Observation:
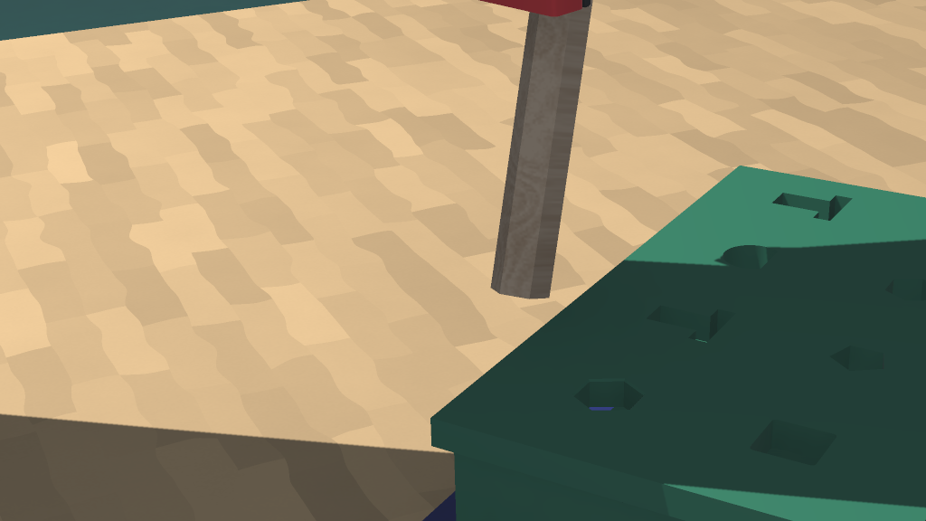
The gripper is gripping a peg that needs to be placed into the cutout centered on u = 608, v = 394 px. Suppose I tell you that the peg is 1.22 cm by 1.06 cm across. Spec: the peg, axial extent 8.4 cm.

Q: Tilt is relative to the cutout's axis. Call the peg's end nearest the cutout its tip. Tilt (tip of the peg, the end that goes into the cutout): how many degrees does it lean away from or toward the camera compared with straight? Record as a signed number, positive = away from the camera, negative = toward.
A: -16°
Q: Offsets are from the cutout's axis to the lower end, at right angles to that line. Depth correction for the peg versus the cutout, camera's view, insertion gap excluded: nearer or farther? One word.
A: nearer
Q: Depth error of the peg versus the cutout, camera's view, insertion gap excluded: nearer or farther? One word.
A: farther
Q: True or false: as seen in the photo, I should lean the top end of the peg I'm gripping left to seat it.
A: True
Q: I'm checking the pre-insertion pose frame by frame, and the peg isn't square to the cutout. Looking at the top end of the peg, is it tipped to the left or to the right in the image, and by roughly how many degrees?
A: To the right, about 8°
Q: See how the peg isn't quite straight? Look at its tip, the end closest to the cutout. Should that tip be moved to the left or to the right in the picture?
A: Right
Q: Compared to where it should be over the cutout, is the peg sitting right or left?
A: left
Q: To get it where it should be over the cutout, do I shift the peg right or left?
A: right
